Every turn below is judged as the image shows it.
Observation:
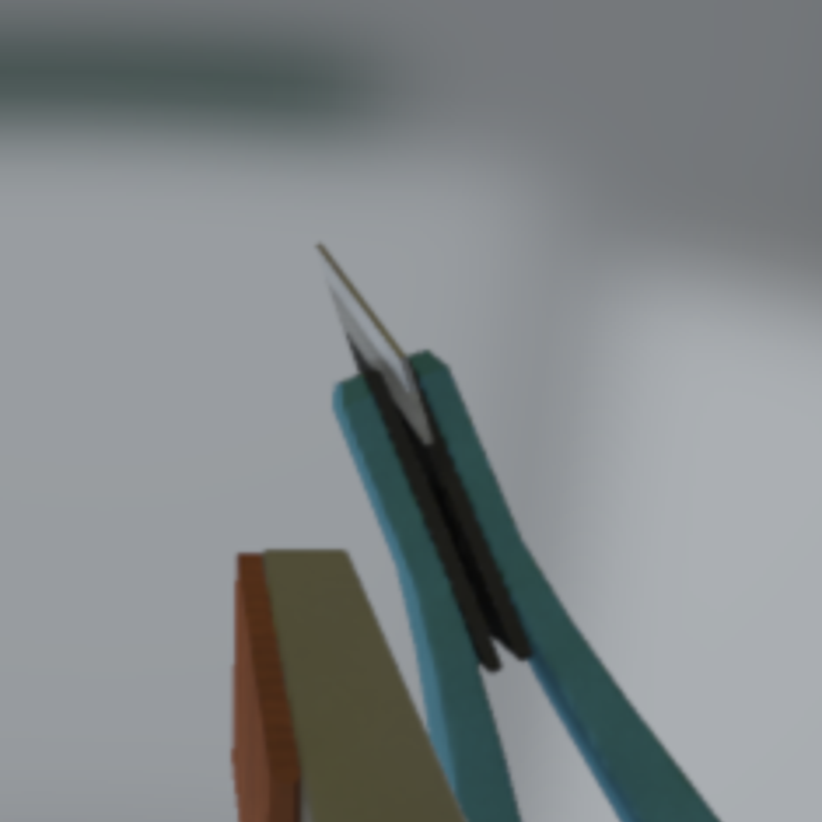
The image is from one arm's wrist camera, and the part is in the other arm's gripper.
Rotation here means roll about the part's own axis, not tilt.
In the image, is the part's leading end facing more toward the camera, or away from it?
Toward
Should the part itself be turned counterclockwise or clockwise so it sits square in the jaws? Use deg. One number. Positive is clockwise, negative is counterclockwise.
4.2
